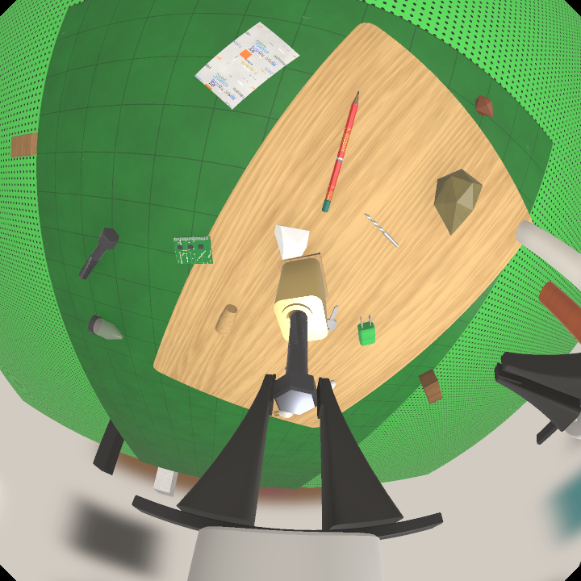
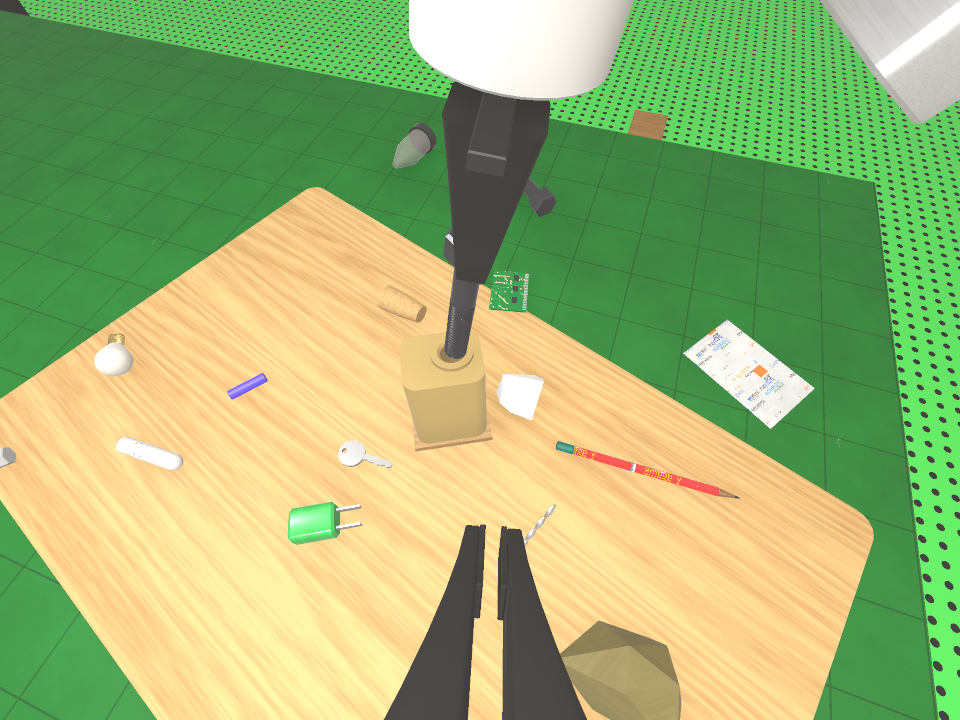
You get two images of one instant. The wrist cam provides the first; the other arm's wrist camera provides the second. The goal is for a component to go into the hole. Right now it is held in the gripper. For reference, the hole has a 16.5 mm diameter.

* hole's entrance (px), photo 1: (297, 317)
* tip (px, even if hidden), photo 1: (298, 317)
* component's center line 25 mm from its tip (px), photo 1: (298, 332)
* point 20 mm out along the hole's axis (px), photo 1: (295, 331)
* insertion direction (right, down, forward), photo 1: [0.07, -0.55, 0.83]
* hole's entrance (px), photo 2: (451, 351)
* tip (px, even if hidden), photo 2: (455, 350)
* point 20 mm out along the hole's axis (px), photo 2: (449, 332)
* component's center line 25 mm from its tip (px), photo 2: (458, 327)
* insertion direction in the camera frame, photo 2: [0.02, 0.59, 0.80]
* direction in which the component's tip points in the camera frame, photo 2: [-0.13, 0.56, 0.82]
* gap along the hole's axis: 4 mm
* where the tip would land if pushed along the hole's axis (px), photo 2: (455, 353)
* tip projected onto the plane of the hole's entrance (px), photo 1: (299, 315)
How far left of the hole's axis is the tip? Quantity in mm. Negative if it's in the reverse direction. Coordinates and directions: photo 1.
-2
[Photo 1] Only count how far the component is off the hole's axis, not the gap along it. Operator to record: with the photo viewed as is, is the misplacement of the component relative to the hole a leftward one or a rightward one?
Rightward
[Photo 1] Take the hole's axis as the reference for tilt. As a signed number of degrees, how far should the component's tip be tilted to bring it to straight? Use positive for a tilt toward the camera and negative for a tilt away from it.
+9°
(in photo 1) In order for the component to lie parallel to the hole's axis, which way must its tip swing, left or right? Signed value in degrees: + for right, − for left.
+1
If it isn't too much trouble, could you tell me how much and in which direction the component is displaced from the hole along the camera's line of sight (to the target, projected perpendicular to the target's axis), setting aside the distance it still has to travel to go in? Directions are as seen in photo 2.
3 mm toward the camera
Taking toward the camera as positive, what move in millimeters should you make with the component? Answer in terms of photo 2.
-3 mm
